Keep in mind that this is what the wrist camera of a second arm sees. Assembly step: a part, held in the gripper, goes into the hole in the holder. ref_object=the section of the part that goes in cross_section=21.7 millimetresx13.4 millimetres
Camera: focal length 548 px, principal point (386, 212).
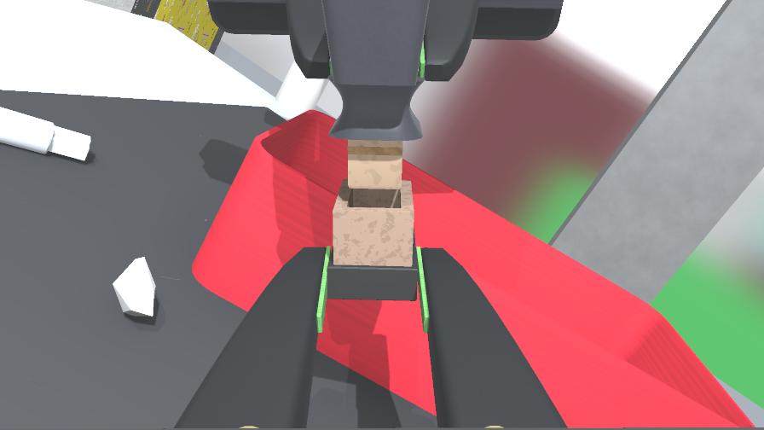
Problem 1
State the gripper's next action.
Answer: It's lined up and straight, so slide it straight in.

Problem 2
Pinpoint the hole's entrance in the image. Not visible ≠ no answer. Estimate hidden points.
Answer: (375, 194)

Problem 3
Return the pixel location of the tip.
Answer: (375, 177)

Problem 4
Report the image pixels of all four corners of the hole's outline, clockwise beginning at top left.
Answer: (352, 182), (400, 183), (401, 208), (346, 207)

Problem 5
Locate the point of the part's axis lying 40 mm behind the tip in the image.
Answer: (378, 20)

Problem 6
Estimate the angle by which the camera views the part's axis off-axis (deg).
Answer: 74°

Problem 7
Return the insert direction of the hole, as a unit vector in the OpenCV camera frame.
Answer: [-0.02, 0.94, 0.33]

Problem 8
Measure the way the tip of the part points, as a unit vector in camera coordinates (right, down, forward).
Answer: [-0.02, 0.94, 0.34]

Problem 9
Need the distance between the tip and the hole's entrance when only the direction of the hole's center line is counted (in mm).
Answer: 5 mm

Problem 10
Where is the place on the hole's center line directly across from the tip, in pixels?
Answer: (375, 177)

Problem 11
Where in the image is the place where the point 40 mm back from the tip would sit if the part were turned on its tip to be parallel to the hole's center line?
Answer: (378, 20)

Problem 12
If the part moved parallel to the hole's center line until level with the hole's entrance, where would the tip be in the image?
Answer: (375, 194)

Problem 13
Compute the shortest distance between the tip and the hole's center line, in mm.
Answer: 0 mm

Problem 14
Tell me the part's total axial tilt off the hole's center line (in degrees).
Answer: 0°
